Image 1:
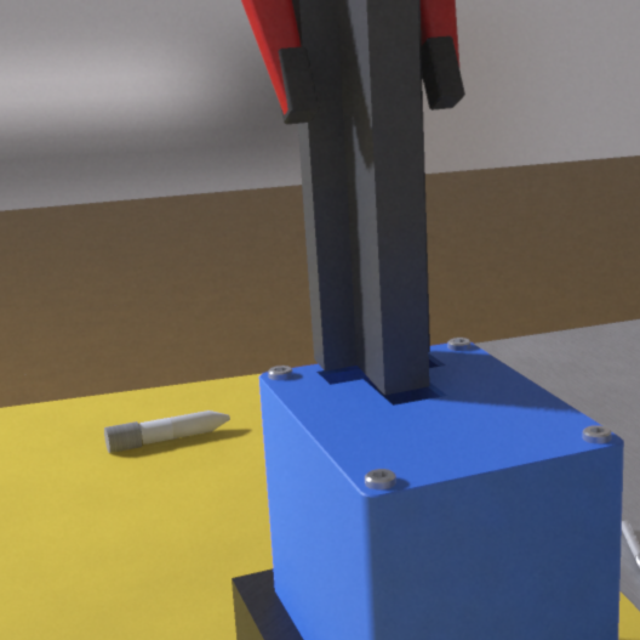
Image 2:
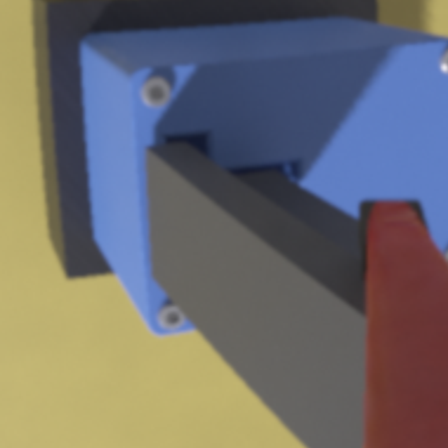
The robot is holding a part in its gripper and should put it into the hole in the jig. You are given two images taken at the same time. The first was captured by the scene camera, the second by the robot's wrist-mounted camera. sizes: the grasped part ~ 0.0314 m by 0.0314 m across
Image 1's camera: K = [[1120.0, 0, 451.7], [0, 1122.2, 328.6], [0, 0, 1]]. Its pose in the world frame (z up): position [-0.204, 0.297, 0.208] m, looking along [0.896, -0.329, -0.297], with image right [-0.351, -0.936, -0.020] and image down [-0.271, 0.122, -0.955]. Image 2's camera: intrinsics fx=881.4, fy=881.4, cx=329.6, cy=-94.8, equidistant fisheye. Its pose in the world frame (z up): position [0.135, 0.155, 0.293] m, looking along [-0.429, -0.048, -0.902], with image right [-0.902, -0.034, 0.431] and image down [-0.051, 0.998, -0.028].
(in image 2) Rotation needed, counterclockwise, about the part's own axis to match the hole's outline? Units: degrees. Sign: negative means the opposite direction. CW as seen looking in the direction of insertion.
1

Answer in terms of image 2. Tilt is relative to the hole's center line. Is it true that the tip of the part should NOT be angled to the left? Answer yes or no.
yes

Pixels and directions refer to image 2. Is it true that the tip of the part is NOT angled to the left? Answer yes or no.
no

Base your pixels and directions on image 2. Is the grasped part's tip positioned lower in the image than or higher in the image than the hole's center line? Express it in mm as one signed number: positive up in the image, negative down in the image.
-0.6

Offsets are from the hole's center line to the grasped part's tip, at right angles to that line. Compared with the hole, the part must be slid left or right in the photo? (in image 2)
Right

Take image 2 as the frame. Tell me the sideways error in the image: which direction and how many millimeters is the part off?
Left, 6.2 mm

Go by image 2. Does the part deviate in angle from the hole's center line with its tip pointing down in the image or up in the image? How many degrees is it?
2 degrees up

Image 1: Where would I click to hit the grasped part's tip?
(386, 369)

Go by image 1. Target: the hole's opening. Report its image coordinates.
(396, 380)

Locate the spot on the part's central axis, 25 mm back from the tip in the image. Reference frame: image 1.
(382, 282)

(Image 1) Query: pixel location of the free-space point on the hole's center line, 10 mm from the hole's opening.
(394, 345)

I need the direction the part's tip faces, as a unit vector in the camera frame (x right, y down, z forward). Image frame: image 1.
[0.02, 0.93, 0.36]

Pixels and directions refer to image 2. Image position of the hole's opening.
(236, 197)

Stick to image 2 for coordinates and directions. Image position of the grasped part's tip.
(213, 204)

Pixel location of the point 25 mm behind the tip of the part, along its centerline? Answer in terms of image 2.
(259, 240)

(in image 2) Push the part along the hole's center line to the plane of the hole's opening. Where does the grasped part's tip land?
(211, 202)

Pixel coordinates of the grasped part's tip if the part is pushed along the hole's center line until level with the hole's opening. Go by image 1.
(386, 373)

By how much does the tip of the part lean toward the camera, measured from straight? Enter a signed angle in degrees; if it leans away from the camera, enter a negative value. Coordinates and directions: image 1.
-4°
